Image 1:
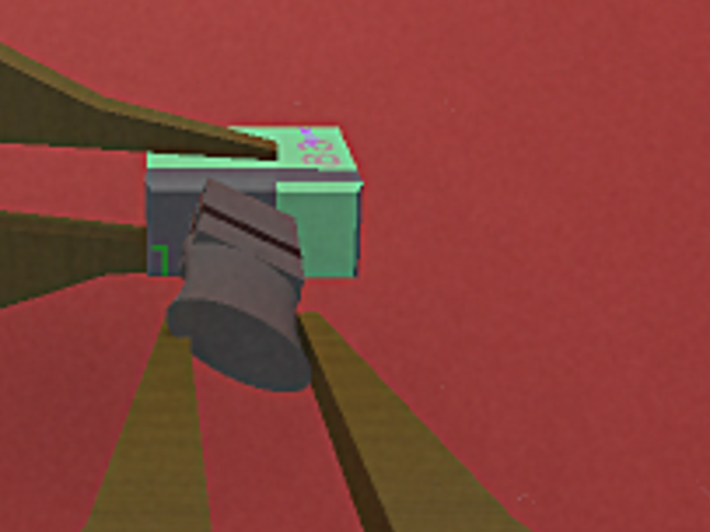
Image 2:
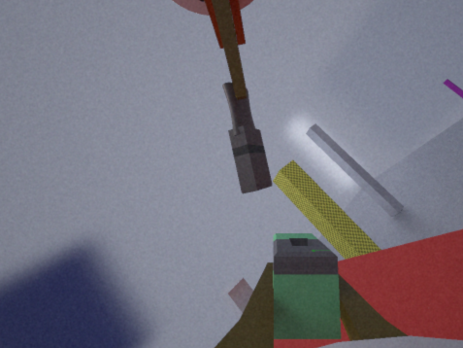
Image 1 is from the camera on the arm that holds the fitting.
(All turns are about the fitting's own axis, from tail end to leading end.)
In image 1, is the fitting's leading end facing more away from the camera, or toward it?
Away
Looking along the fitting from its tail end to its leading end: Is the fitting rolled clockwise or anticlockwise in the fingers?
Clockwise
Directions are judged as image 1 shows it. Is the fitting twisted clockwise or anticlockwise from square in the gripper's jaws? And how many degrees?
Clockwise, 25 deg
